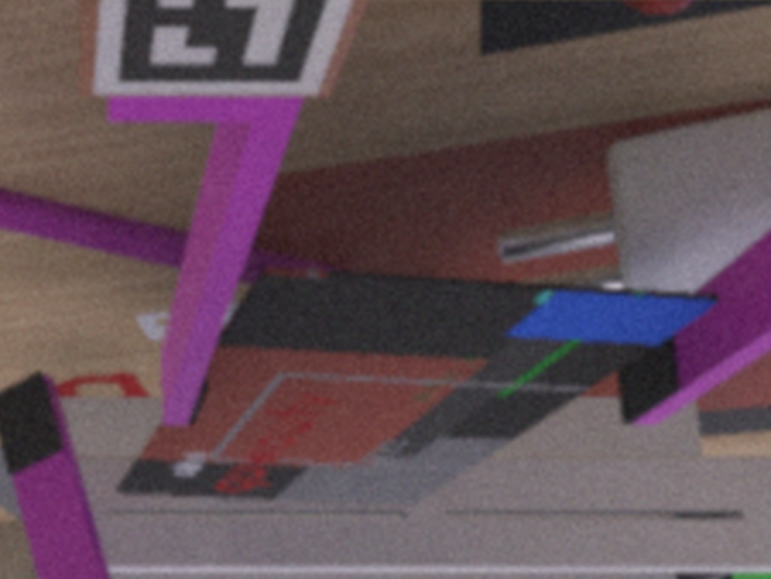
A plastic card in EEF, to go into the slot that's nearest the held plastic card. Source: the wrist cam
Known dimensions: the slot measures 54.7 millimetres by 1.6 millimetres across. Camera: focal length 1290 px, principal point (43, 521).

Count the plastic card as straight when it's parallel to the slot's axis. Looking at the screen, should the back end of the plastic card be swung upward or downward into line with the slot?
downward
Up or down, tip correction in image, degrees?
Up 1.6°
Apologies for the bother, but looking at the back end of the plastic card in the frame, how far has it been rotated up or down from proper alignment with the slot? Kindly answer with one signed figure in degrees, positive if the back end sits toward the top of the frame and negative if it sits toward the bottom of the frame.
+1.6°
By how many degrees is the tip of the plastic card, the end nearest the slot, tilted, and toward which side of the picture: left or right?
7.7° to the left
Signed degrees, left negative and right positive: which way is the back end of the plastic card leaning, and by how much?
+7.7°
